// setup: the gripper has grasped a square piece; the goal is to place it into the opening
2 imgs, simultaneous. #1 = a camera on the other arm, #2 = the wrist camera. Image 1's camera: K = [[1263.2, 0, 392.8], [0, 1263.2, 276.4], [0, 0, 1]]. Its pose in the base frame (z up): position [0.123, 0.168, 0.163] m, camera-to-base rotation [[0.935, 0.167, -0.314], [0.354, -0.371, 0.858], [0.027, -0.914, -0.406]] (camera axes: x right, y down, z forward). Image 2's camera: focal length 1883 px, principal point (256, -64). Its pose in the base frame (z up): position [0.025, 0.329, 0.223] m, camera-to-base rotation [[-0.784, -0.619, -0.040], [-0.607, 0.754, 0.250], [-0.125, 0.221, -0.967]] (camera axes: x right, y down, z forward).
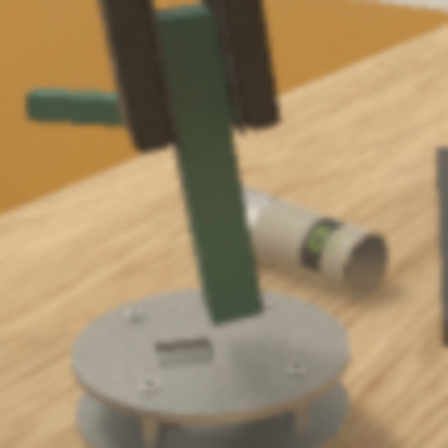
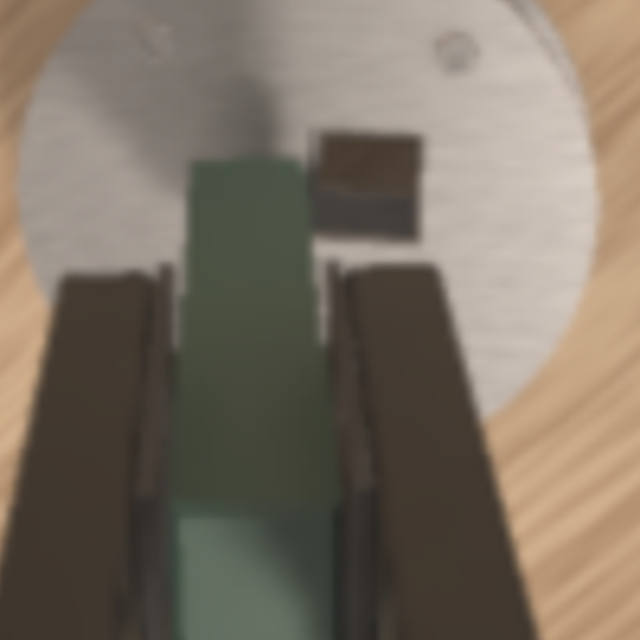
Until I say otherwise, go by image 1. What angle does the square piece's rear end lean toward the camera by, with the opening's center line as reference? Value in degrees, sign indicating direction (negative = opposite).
0.7
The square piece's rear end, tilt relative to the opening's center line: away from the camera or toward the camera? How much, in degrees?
Toward, 0.7 degrees
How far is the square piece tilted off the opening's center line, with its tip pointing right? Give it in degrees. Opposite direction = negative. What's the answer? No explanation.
7.9
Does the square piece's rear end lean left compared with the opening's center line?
Yes
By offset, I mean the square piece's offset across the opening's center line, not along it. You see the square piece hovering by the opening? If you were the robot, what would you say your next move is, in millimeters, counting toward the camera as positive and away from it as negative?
+1.2 mm
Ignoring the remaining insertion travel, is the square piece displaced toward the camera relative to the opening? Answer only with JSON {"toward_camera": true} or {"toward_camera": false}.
{"toward_camera": false}
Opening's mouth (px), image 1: (185, 352)
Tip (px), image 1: (234, 311)
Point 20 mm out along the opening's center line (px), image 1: (181, 272)
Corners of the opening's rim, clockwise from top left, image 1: (154, 343), (208, 337), (216, 361), (161, 367)
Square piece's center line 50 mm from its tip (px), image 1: (195, 103)
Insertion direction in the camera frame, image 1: [-0.03, 0.91, 0.41]
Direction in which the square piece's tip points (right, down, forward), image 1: [0.11, 0.90, 0.43]
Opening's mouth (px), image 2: (362, 187)
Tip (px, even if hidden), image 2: (247, 209)
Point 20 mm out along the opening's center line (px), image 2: (348, 258)
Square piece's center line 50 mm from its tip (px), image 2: (253, 443)
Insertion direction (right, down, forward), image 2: [0.12, -0.22, 0.97]
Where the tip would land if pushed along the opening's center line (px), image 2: (258, 178)
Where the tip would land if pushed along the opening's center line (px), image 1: (235, 347)
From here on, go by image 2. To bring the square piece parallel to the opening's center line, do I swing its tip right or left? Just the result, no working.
Right
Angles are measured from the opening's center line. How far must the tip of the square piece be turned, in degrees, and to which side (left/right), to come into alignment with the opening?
7.8 degrees, right
